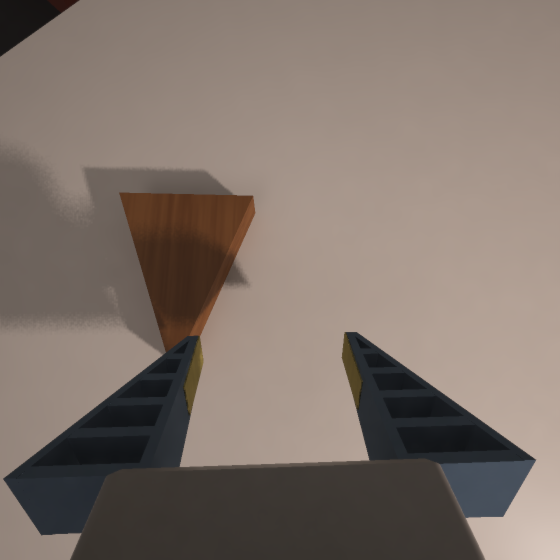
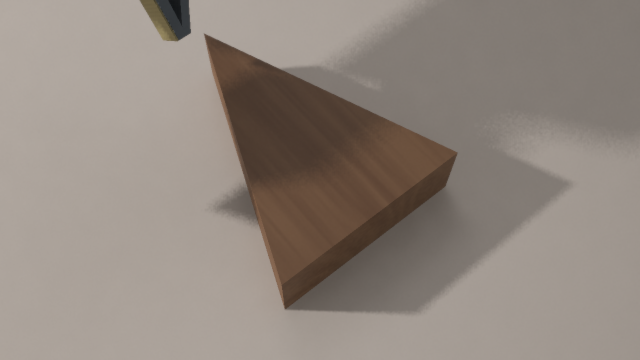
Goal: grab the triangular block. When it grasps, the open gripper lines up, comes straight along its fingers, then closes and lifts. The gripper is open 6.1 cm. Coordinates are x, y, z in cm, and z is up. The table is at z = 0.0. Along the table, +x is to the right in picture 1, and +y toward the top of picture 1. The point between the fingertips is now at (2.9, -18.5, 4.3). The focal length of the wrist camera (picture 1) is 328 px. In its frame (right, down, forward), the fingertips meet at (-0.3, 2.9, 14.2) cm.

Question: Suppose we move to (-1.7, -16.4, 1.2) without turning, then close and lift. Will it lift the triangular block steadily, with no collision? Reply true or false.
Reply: true

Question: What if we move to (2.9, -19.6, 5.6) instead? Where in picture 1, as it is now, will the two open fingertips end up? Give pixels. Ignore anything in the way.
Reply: (193, 378) and (351, 373)
